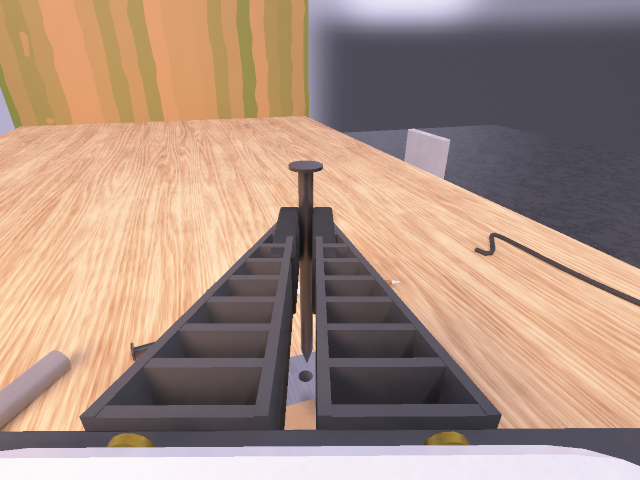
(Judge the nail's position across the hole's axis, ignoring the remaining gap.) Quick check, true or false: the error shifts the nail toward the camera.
True
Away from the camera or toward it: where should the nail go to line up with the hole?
Away from it
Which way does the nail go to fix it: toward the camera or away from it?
Away from the camera, 1.0 mm.
